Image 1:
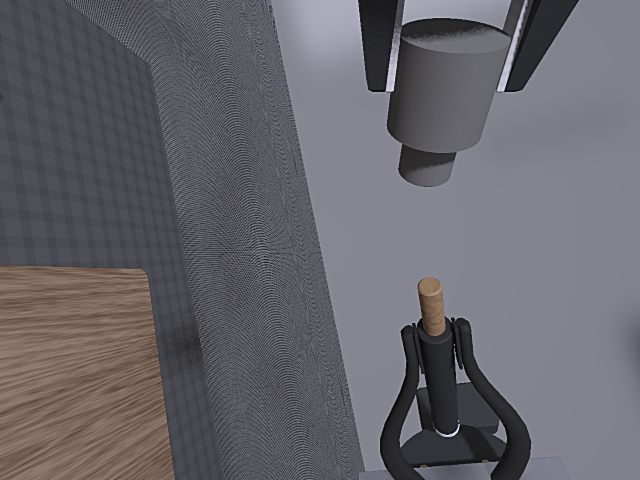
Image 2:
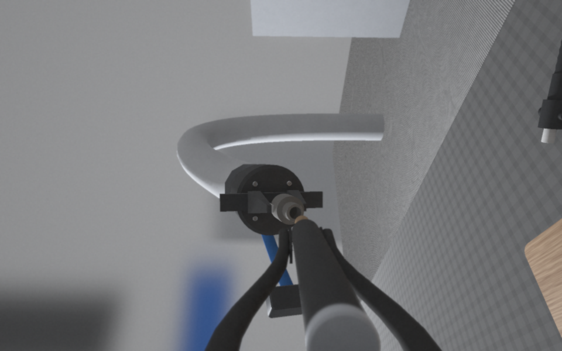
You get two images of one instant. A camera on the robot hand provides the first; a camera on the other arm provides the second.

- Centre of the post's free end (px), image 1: (429, 285)
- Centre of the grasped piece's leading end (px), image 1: (423, 172)
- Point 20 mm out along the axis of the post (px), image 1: (425, 247)
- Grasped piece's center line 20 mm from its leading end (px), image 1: (439, 99)
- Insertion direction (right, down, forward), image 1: [0.25, 0.69, 0.68]
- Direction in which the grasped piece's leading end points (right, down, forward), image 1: [0.00, 0.71, 0.70]
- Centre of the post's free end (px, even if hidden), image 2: (302, 222)
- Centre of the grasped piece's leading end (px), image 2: (295, 212)
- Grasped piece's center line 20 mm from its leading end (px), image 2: (288, 209)
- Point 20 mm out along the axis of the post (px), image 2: (300, 216)
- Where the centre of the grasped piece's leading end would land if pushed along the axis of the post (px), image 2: (299, 226)
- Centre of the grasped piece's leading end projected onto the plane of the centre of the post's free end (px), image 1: (435, 290)

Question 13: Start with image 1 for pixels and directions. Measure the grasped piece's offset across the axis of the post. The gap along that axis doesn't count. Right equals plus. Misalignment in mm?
2.0 mm

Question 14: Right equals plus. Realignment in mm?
-2.0 mm

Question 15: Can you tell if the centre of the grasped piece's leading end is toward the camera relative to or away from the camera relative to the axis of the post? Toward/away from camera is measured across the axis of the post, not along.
Toward

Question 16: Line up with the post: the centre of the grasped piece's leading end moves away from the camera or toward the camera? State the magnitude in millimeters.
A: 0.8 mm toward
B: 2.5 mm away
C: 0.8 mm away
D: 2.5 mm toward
B

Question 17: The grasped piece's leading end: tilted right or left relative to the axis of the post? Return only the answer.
Left

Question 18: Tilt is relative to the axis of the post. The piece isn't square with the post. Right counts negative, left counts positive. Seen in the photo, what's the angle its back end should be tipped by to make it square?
14.6°

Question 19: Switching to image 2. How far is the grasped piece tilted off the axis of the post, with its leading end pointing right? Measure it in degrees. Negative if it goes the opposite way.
14.7

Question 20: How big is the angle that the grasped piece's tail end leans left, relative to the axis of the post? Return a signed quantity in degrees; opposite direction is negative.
14.7

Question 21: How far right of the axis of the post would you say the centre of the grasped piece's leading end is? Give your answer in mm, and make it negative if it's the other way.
-1.7

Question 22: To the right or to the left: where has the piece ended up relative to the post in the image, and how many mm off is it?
To the left, 1.7 mm
